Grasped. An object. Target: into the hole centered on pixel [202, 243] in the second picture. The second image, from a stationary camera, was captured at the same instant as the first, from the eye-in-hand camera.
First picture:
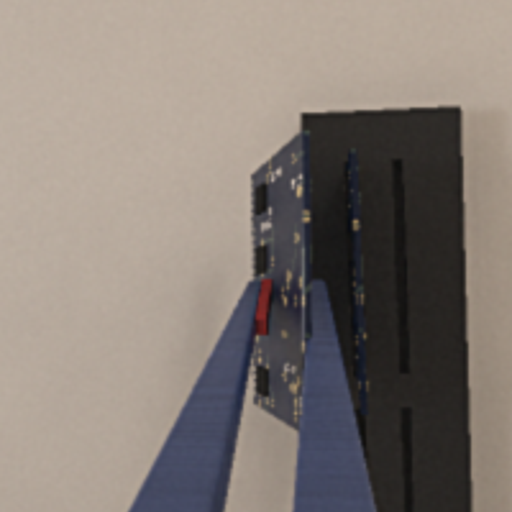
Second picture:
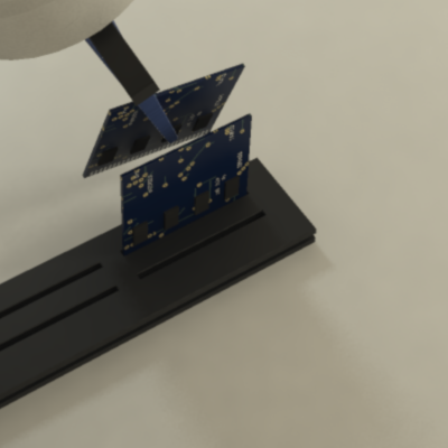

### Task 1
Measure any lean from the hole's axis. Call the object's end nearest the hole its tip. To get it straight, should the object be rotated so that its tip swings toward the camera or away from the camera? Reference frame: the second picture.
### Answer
Toward the camera
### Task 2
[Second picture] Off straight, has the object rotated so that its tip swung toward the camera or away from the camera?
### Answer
Away from the camera
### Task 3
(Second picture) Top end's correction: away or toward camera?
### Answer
away
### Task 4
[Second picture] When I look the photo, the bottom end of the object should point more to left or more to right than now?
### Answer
right
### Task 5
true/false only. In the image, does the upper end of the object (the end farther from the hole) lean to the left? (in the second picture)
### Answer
false
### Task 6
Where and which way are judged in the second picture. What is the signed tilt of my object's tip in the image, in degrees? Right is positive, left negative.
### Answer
-13°
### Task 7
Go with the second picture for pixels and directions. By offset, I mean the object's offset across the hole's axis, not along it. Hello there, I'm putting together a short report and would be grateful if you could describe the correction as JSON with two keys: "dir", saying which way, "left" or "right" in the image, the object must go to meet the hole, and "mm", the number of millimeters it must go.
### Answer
{"dir": "right", "mm": 22.2}
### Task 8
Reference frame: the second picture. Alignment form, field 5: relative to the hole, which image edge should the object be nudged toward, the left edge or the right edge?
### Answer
Right edge
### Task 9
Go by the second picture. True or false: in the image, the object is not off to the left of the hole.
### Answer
False
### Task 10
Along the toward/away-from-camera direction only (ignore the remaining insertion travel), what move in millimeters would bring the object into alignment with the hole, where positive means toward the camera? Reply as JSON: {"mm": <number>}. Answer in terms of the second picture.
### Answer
{"mm": 30.7}
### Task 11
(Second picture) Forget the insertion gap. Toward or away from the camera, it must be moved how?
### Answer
Toward the camera
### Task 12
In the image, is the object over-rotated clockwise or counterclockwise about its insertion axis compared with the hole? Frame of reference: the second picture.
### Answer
clockwise
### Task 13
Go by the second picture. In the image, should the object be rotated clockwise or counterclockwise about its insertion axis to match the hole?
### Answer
counterclockwise
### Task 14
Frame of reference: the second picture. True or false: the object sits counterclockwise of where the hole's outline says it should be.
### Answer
False.
